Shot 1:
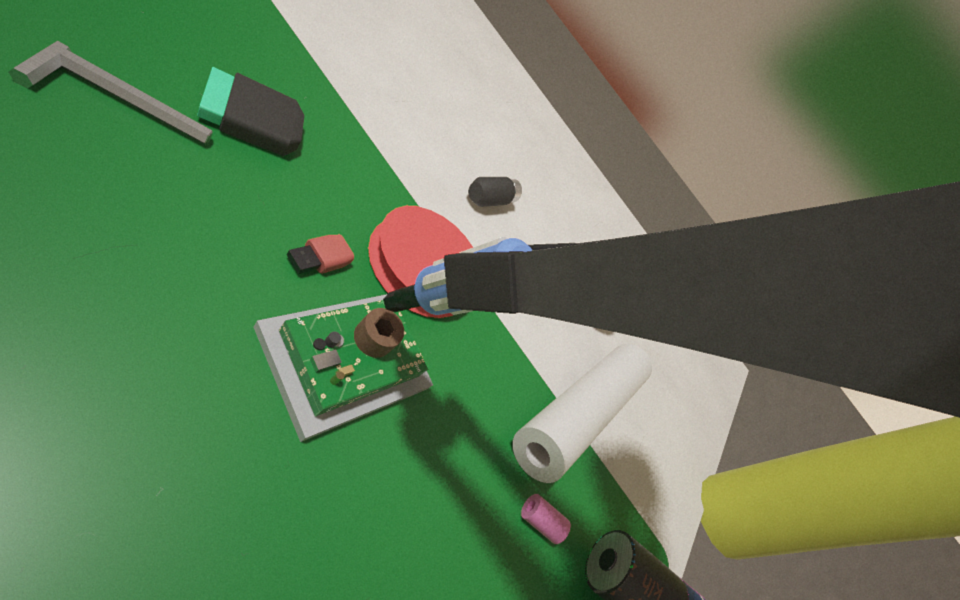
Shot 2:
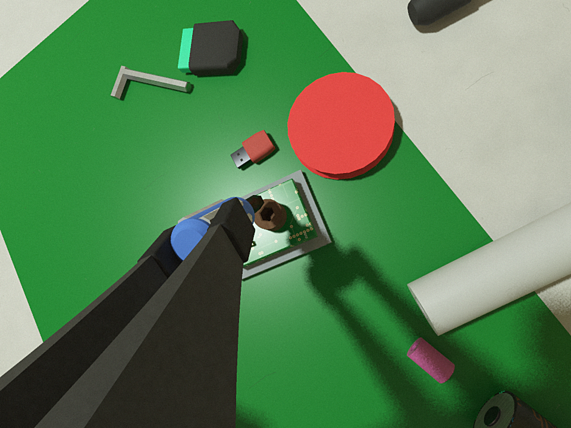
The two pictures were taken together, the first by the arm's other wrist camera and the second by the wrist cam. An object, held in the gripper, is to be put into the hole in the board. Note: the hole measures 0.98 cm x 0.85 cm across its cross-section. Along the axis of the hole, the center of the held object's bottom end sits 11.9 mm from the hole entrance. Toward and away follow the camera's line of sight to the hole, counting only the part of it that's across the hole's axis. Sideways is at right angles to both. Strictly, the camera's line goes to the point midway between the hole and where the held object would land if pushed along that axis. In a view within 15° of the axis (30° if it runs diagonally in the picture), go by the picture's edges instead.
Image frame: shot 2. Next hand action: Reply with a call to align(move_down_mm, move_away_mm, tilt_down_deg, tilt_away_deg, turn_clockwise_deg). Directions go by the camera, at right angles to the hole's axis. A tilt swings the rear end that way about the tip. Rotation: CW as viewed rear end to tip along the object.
align(4.1, -4.8, -18, 11, 0)

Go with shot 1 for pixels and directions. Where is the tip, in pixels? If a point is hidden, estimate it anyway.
(391, 302)

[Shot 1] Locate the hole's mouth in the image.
(385, 327)

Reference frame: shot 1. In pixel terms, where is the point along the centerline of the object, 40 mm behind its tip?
(443, 288)

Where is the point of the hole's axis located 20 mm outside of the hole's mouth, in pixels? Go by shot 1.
(407, 306)

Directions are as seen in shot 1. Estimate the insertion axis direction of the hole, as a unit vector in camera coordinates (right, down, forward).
[-0.59, 0.48, 0.65]

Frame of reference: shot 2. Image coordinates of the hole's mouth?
(267, 213)

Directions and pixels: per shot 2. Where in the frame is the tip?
(257, 201)

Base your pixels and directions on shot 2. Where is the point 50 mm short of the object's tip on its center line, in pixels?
(224, 223)

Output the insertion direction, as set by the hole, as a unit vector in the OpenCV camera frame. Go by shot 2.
[0.24, 0.13, 0.96]

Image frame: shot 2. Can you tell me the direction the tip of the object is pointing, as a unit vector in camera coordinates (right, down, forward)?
[0.21, -0.23, 0.95]

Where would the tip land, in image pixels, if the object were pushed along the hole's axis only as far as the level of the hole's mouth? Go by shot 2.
(263, 204)

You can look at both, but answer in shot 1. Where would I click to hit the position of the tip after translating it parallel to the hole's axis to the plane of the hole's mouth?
(379, 314)

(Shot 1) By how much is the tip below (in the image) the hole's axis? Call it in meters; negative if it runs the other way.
-0.0058

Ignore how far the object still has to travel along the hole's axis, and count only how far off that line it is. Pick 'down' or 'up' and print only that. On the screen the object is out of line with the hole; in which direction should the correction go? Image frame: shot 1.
down
